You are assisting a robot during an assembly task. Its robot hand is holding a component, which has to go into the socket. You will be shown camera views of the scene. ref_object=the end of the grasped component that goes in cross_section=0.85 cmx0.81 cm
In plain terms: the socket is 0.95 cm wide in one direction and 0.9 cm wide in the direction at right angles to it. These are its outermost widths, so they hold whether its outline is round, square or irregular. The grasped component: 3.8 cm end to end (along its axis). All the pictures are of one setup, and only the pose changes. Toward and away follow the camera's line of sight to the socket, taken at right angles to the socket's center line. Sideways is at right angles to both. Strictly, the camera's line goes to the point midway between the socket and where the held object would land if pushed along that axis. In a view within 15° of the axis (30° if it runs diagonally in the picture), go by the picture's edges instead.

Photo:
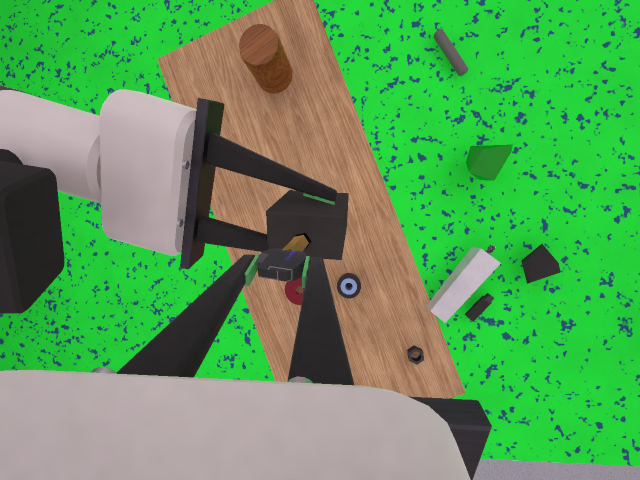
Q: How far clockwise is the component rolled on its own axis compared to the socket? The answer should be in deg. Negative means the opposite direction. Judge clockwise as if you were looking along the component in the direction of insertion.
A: 0
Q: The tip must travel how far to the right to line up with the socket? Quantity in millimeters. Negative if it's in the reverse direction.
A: 0
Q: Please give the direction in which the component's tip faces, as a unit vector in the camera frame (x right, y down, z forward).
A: [0.25, -0.36, 0.90]

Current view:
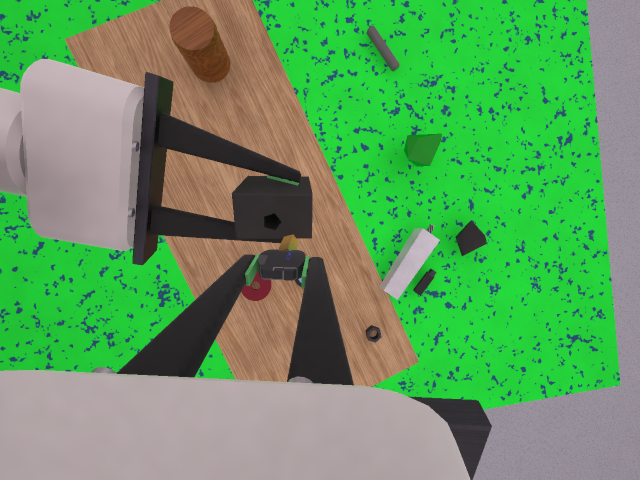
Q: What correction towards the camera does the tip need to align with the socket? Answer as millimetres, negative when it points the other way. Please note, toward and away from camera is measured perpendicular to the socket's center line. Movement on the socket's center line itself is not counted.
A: 8
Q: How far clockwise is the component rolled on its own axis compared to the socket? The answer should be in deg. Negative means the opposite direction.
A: 0
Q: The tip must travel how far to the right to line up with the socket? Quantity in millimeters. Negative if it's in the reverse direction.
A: -11
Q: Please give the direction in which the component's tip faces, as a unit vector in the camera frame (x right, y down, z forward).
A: [0.03, -0.37, 0.93]

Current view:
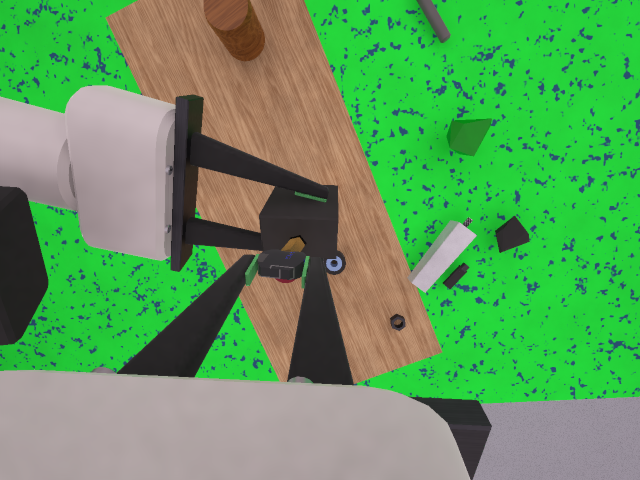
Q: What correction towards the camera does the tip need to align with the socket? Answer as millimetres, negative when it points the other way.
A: 0
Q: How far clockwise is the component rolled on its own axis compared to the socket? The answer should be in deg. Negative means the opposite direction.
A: 0
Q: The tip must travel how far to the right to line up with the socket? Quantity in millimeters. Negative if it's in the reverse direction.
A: 0
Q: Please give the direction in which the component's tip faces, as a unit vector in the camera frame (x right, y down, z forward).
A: [0.16, -0.31, 0.94]

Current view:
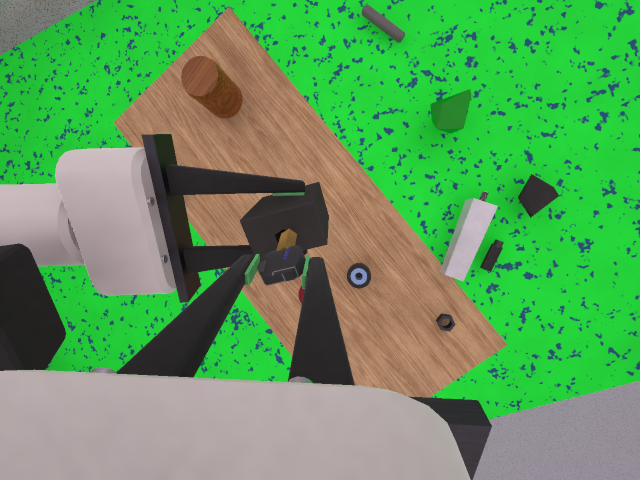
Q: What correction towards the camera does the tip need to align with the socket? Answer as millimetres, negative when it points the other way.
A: -3
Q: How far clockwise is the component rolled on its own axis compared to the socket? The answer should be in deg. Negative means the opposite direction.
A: 0
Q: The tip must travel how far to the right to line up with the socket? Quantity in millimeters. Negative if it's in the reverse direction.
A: -2
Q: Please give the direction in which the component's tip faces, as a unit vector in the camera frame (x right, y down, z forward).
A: [0.01, -0.49, 0.87]
